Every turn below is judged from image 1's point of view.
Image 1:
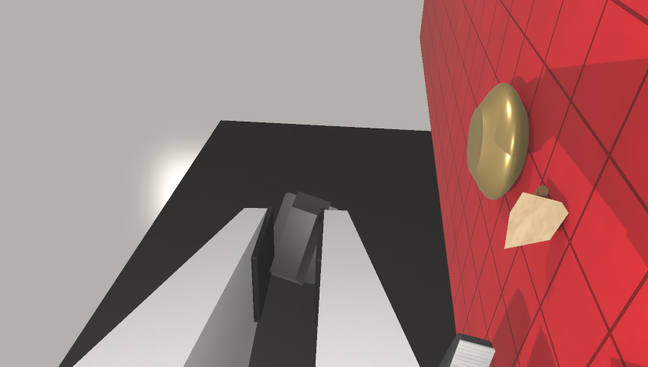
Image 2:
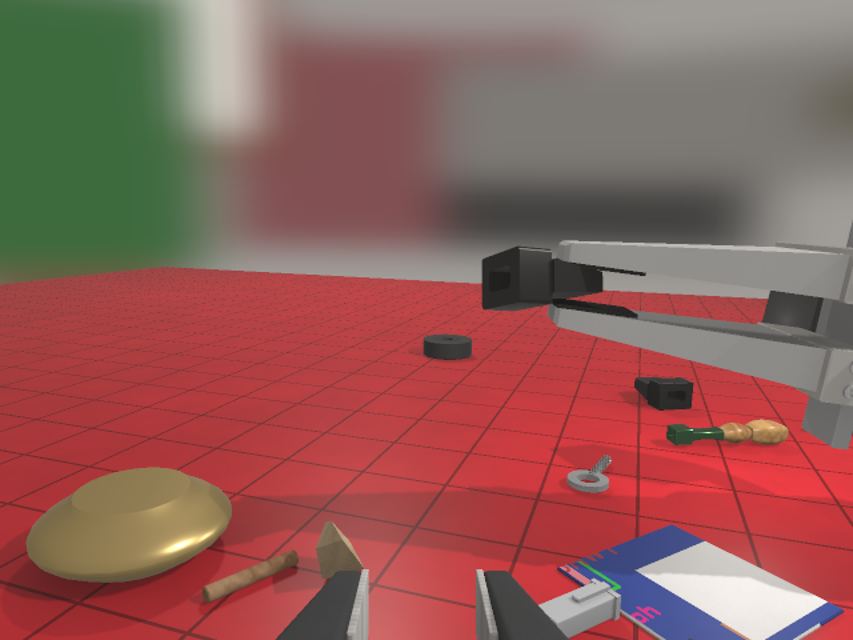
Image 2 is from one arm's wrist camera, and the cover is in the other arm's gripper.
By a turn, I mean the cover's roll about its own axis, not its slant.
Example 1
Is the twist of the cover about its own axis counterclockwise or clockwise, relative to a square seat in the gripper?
Clockwise
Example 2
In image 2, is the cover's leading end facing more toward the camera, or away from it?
Toward
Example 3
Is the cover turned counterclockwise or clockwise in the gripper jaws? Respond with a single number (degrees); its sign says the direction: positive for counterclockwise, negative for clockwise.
-17
